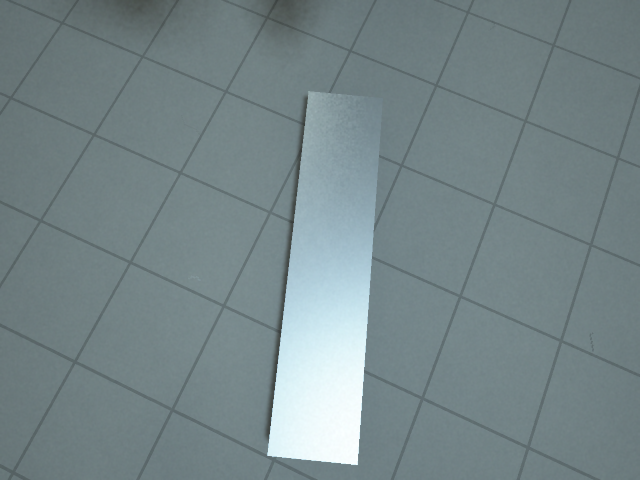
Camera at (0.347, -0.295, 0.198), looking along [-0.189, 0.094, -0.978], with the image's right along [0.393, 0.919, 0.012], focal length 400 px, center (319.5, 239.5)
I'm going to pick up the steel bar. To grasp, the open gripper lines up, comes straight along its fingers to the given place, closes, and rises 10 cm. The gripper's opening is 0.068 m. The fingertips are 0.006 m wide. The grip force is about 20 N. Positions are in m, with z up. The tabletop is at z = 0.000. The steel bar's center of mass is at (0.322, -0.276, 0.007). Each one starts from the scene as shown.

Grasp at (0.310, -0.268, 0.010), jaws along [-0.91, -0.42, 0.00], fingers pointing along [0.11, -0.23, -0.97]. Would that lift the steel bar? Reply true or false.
false

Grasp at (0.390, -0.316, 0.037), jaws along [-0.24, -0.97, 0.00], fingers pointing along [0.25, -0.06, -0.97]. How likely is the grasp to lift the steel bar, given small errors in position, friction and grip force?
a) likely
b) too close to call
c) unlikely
c

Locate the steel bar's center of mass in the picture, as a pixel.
(330, 262)

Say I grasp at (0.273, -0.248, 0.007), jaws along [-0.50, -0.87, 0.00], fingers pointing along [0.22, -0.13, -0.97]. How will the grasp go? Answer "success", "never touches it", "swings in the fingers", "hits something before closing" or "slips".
swings in the fingers

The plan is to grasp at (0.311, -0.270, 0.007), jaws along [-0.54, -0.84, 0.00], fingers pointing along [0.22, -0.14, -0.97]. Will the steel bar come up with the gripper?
Yes.

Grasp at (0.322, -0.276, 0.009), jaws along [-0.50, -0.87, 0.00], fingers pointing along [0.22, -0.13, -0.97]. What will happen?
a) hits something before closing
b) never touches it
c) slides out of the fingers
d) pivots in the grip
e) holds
e
